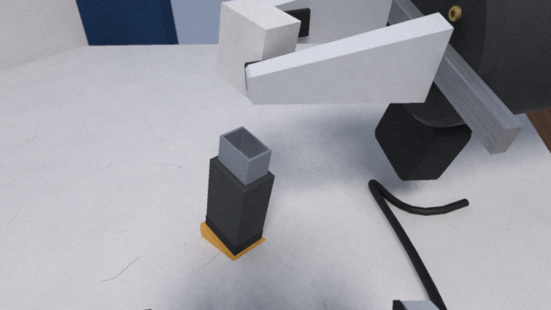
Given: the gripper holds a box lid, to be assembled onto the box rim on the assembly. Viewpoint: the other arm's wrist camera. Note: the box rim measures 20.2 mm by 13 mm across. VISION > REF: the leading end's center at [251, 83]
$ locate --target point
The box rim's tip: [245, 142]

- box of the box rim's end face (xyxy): [219, 126, 271, 161]
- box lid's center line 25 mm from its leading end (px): [259, 23]
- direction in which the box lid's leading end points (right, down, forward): [-0.15, 0.74, 0.66]
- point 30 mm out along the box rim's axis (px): [254, 83]
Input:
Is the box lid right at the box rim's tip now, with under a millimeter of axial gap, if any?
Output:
no
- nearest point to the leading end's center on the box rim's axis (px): [253, 91]
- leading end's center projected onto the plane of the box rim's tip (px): [244, 134]
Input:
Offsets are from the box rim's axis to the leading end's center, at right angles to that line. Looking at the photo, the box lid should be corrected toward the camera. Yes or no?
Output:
Yes
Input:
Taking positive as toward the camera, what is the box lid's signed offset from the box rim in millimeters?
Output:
-5.8 mm
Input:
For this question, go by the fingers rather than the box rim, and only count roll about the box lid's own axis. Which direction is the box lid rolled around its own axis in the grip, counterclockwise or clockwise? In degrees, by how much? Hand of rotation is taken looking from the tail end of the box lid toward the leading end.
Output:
counterclockwise, 29 degrees
